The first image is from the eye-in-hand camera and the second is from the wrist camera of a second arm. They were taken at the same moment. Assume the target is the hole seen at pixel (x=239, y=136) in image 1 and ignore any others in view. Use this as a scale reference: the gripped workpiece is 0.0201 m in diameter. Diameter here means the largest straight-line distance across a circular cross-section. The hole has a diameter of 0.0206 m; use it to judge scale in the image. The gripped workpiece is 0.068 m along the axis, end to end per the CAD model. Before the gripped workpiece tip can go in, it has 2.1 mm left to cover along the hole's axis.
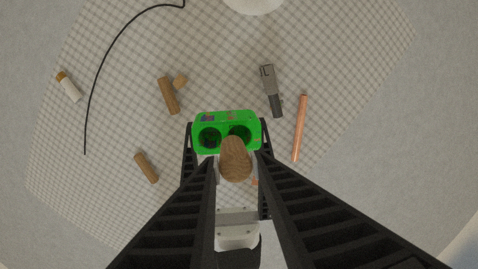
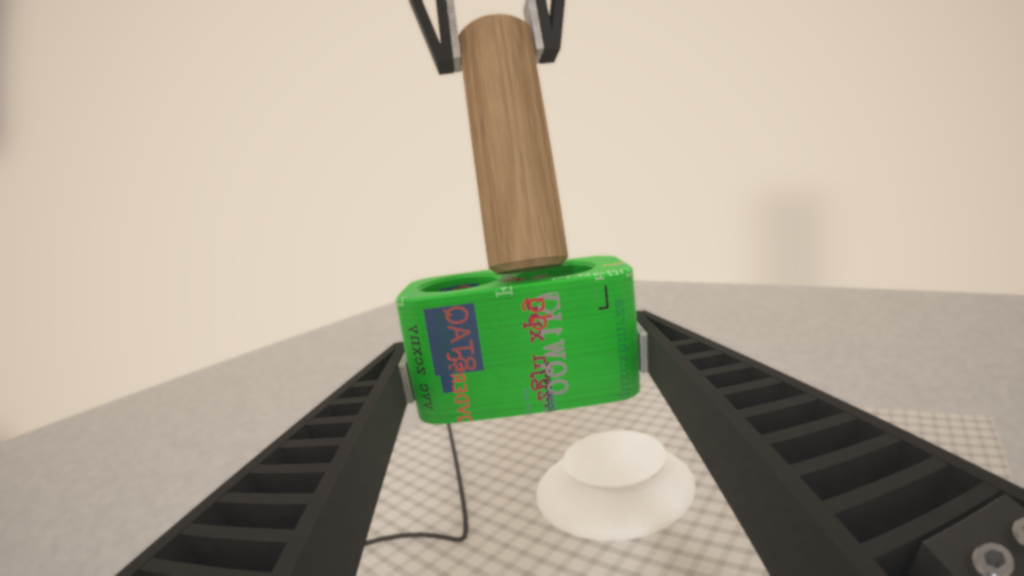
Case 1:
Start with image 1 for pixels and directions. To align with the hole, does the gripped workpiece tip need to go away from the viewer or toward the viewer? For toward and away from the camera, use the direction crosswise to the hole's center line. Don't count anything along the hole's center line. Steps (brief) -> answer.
Image 1: tip at (232, 146), hole at (239, 136)
Image 2: tip at (529, 269), hole at (554, 269)
Let g be the gap along the axis, d the offset away from image 1's camera, and s the offset to the right in image 1
s ≈ -7.5 mm
In image 1 it looks 6.6 mm out along the axis: 0.37 g + 0.93 d + 0.05 s = 6.6
In image 2 it looks 0.7 mm out along the axis: 0.98 g - 0.17 d + 0.03 s = 0.7
Solving: g = 2.1 mm, d = 6.7 mm
Final answer: Toward
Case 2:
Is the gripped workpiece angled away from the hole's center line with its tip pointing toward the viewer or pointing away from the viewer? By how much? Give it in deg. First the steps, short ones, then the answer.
Tip at (232, 146)
50 mm back along its center line: (234, 160)
If it were straight, that would be at (236, 176)
The difference has a component of 15.3 px toward the viewer
At about 1.31 px/mm, that's 15.3 / 1.31 = 11.7 mm
Its rear end leans asin(11.7 / 50) = 14° that way, so its tip points away from the viewer
Final answer: Away, 14°
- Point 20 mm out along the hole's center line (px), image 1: (241, 146)
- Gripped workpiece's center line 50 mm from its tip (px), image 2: (502, 85)
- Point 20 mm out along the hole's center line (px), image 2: (545, 193)
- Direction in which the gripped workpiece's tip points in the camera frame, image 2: [0.14, 0.99, -0.03]
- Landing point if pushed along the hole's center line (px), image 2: (530, 277)
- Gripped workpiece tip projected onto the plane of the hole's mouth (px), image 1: (232, 145)
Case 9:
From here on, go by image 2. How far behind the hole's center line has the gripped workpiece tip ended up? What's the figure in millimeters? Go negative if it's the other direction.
-7.9
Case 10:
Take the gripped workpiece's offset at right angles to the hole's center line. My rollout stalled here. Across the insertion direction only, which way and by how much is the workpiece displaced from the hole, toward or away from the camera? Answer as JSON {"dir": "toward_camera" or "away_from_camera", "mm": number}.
{"dir": "toward_camera", "mm": 7.9}
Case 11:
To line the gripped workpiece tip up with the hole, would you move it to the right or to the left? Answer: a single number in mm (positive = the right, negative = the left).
6.3
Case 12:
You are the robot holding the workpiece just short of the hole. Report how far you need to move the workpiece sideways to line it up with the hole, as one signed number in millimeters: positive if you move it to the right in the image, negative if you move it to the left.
+6.3 mm
